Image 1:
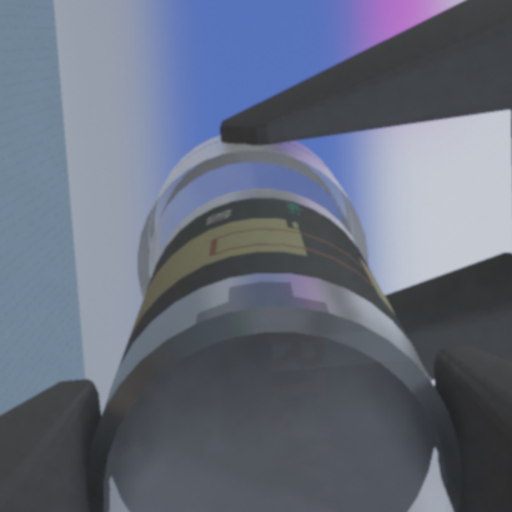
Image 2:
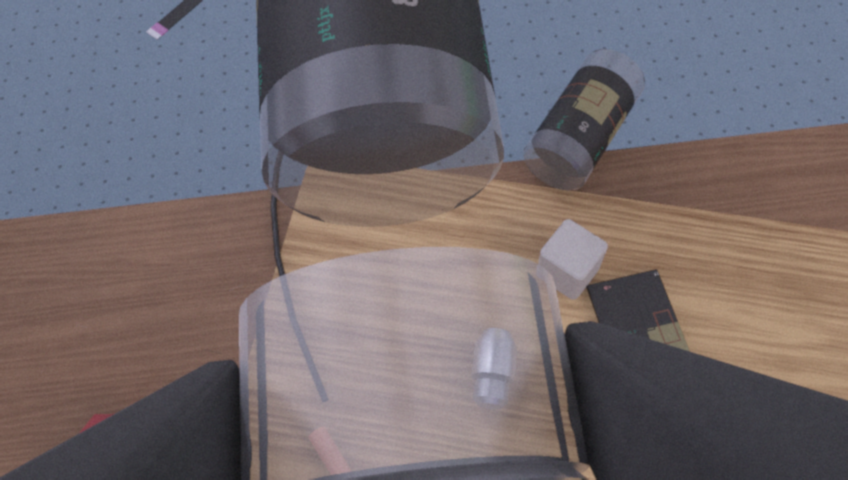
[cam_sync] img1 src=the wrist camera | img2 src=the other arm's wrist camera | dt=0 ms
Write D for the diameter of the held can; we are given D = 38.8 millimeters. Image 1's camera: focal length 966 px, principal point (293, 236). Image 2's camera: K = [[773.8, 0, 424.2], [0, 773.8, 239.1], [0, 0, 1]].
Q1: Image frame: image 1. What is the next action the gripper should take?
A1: It's lined up and straight, so guide it straight in.
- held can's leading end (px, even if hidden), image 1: (260, 292)
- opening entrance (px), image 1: (253, 265)
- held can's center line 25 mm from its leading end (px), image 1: (263, 334)
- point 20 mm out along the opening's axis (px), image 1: (255, 290)
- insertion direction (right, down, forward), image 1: [-0.05, -0.20, 0.98]
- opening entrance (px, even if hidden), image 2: (399, 309)
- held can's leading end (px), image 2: (385, 181)
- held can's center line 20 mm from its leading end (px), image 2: (375, 77)
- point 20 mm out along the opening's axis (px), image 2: (387, 190)
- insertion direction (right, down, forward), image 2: [0.11, 0.91, -0.39]
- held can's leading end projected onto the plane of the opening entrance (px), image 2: (398, 307)
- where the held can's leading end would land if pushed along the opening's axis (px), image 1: (258, 265)
